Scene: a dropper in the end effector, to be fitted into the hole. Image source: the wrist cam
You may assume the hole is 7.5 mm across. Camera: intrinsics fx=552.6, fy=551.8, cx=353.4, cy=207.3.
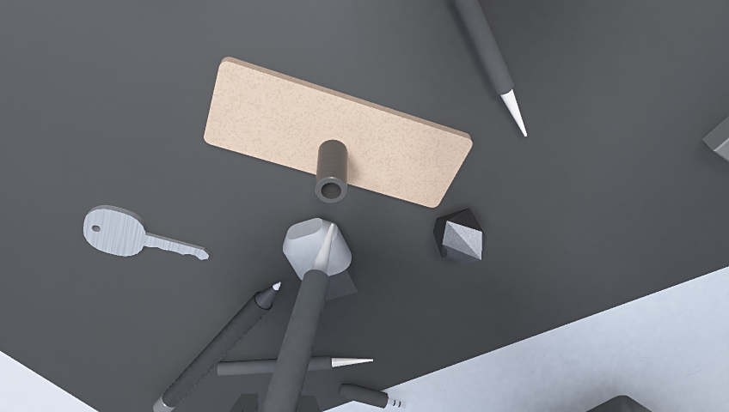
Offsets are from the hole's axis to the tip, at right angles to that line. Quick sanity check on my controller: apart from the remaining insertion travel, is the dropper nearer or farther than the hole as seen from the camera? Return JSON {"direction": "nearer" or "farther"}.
{"direction": "nearer"}
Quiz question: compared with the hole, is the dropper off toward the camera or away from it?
Toward it
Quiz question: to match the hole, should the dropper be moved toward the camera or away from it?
Away from it
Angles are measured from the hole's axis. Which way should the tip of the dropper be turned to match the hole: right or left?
Left
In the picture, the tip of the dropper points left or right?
right
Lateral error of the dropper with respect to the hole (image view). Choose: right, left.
Right
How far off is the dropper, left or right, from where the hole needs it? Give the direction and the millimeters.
1 mm right
